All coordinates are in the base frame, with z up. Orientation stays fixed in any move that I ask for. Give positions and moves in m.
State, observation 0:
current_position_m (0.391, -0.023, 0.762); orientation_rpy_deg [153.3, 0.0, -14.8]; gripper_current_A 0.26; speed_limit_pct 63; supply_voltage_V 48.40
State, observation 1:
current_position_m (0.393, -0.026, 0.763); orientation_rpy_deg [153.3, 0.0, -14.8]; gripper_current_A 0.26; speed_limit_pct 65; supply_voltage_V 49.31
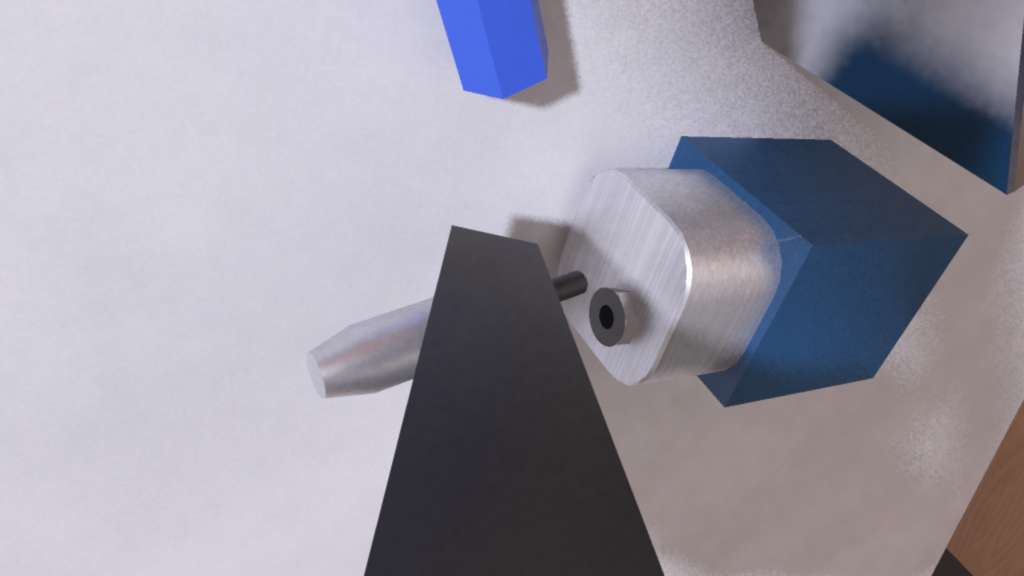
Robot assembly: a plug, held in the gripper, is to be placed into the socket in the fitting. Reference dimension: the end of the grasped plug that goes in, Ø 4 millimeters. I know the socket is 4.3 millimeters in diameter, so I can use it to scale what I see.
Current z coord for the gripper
0.763
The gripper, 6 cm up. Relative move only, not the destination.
(0.000, 0.000, 0.060)
